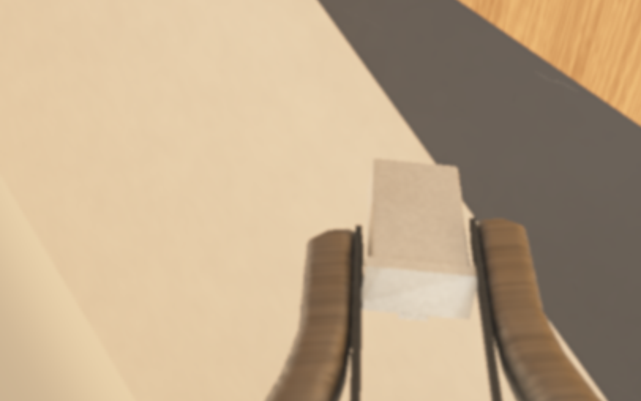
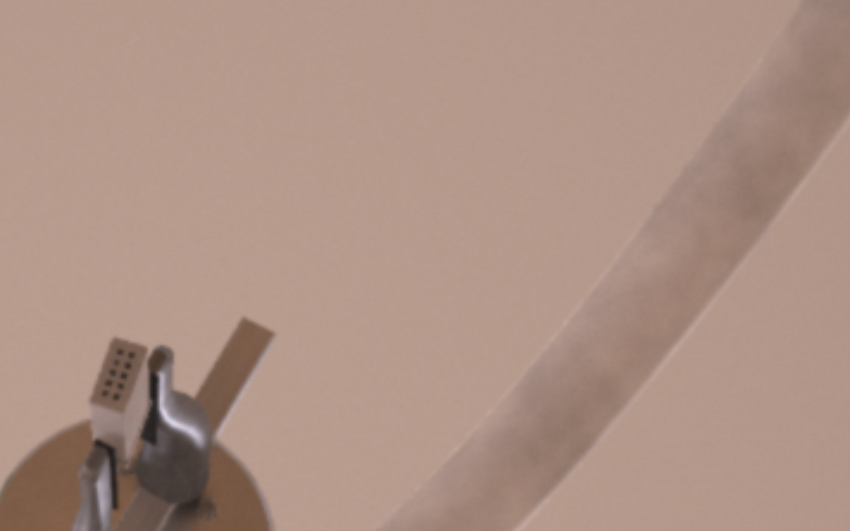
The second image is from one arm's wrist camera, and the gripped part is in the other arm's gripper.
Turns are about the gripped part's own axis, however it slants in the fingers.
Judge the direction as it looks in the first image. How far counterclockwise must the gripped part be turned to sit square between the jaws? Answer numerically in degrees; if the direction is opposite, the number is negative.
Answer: 11.2
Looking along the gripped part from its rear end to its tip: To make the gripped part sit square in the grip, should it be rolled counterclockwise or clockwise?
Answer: counterclockwise
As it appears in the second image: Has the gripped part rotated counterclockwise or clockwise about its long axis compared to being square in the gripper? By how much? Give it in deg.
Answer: 11.2° counterclockwise
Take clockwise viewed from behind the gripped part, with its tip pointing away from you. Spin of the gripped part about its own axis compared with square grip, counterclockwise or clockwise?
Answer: clockwise
